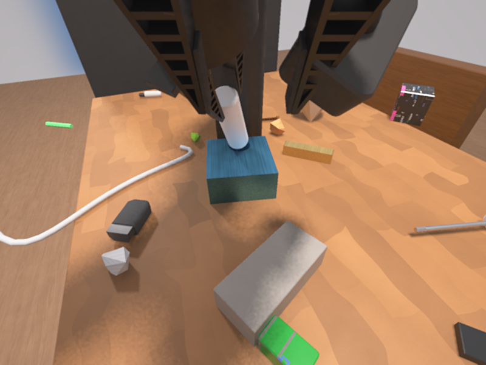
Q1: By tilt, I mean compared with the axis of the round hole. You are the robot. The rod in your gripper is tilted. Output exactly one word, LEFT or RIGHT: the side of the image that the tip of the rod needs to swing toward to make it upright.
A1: LEFT

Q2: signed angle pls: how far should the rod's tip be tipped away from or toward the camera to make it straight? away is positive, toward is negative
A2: -33°
